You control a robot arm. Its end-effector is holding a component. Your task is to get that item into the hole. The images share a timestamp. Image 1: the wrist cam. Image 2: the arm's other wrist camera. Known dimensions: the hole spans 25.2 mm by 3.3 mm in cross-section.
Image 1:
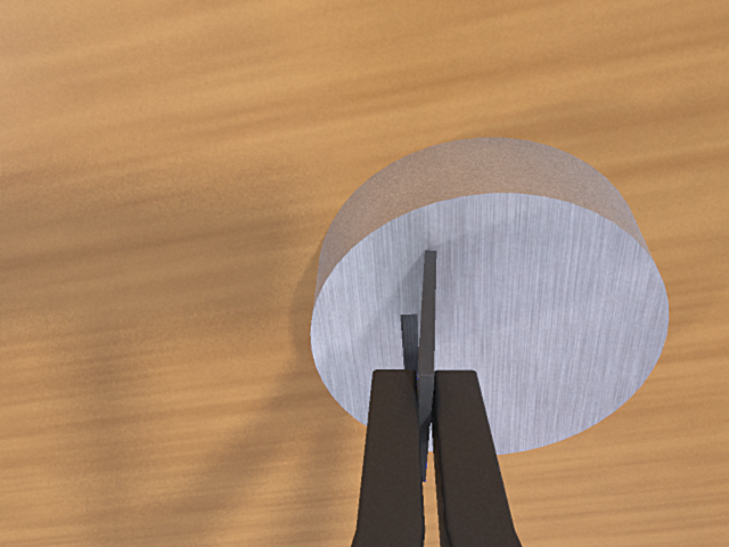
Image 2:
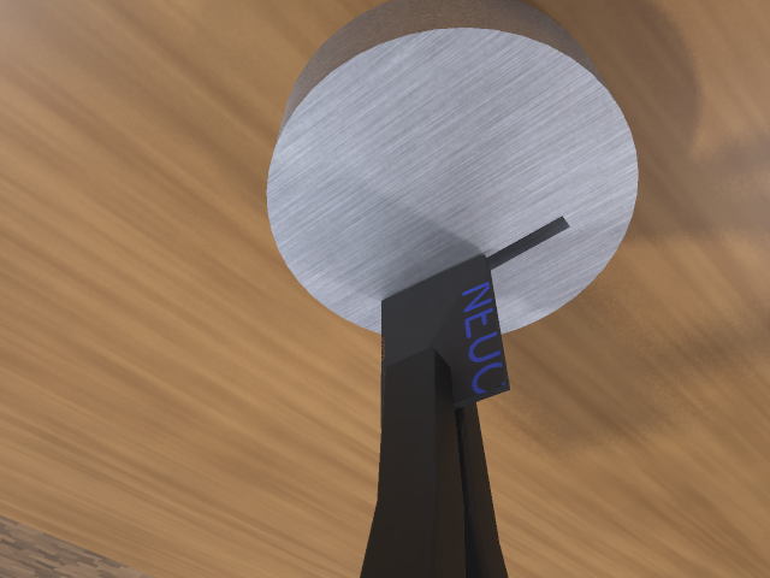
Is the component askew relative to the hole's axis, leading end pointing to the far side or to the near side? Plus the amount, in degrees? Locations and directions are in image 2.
Near side, 4 degrees
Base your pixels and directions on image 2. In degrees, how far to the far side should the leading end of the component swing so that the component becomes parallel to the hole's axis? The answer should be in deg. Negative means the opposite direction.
4
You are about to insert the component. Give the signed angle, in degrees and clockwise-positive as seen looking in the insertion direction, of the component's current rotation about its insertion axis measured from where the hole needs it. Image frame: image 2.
+5°
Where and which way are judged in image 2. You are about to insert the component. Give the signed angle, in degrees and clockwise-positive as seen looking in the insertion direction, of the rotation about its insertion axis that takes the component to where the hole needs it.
-5°
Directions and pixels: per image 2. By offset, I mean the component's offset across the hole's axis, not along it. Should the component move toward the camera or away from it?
toward
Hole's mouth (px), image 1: [411, 361]
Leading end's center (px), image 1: [427, 303]
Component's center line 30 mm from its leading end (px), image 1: [423, 422]
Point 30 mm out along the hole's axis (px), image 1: [415, 486]
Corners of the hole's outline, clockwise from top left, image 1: [400, 314], [417, 313], [421, 403], [406, 404]
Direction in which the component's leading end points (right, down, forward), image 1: [0.08, -0.60, 0.80]
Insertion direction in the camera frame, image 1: [0.02, -0.63, 0.78]
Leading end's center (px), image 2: [433, 280]
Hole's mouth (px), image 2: [509, 252]
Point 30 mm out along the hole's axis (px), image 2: [534, 364]
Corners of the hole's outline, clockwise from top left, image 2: [451, 277], [562, 215], [570, 226], [460, 287]
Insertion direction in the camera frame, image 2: [0.00, -0.65, 0.76]
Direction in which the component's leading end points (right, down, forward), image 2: [0.00, -0.70, 0.72]
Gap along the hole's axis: 0.6 mm
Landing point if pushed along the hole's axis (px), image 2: [433, 278]
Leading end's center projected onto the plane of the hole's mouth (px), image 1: [427, 300]
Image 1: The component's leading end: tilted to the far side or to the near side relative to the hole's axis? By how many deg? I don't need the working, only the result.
Far side, 2 degrees
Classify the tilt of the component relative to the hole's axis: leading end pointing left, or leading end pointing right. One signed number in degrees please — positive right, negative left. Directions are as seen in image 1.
3
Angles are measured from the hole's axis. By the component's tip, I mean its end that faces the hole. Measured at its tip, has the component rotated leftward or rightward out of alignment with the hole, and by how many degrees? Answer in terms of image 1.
Rightward, 3°
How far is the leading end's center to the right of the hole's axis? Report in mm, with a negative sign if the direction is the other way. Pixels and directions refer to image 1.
3.5
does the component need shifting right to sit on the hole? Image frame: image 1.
no
